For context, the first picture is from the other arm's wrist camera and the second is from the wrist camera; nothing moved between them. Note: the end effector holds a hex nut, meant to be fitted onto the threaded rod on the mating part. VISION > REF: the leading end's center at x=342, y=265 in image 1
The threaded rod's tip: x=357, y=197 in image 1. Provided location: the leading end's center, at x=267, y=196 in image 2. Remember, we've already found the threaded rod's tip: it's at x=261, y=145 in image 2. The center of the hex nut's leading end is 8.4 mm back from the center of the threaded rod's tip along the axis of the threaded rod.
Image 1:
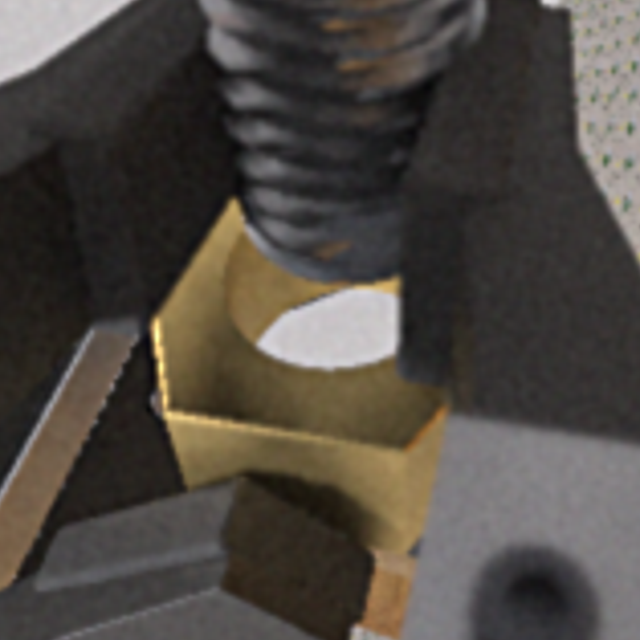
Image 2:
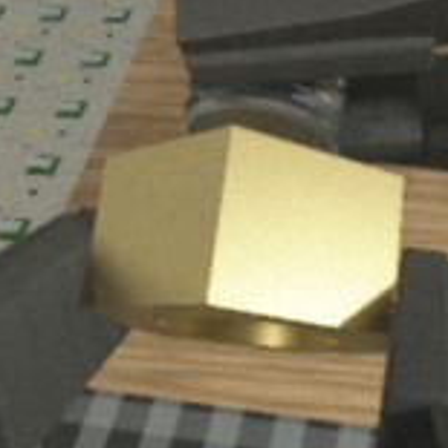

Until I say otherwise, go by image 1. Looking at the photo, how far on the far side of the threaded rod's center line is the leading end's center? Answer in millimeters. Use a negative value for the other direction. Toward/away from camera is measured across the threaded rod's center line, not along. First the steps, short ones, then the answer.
Image 1: leading end at x=342, y=265, threaded rod at x=357, y=197
Image 2: leading end at x=267, y=196, threaded rod at x=261, y=145
Let g be the gap along the axis, d the offset away from image 1's camera, and s the offset to the right in image 1
s ≈ -2.1 mm
In image 1 it looks 7.0 mm out along the axis: 0.67 g - 0.74 d - 0.01 s = 7.0
In image 2 it looks 2.0 mm across the axis (right is positive): -1.0 d - 0.07 s = 2.0
Solving: g = 8.4 mm, d = -1.9 mm
Answer: -1.9

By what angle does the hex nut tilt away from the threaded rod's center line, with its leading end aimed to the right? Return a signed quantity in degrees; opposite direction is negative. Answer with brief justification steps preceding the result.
Leading end at x=342, y=265
20 mm back along its center line: x=349, y=371
If it were straight, that would be at x=350, y=367
The difference has a component of 1.6 px to the left
At about 8.4 px/mm, that's 1.6 / 8.4 = 0.2 mm
Its rear end leans asin(0.2 / 20) = 1° that way, so its leading end points to the right
Answer: 1

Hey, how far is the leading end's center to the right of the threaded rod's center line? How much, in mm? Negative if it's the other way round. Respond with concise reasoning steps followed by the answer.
Leading end at x=342, y=265, threaded rod at x=357, y=197
Gap along the axis ≈ 8.4 mm
Pushed straight on, it lands at x=338, y=213
Its miss has a component of 20.5 px to the left
Scale that way ≈ 9.94 px/mm
Offset = 20.5 / 9.94 = 2.1 mm
Answer: -2.1
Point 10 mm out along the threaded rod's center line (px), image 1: x=361, y=258
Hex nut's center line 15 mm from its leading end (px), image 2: x=255, y=296
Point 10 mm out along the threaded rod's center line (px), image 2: x=251, y=208
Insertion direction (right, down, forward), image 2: [0.12, -0.98, 0.17]
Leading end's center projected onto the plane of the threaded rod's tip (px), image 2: x=275, y=142
